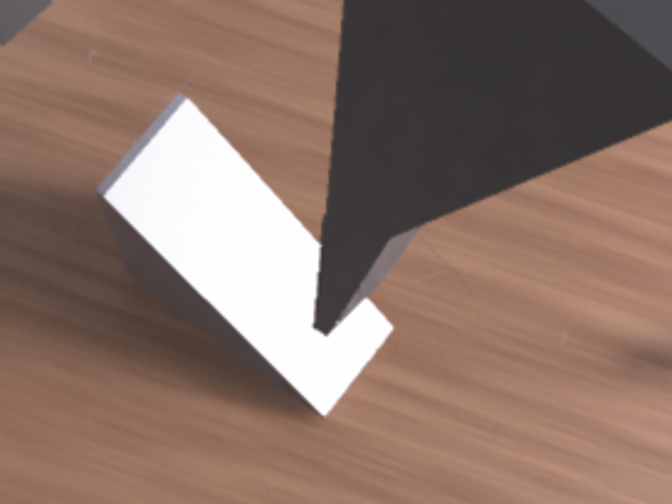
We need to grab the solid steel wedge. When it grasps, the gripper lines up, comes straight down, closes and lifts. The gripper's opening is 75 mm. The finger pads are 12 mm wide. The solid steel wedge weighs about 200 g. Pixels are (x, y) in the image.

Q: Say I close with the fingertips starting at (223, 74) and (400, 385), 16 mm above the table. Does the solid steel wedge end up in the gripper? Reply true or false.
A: false
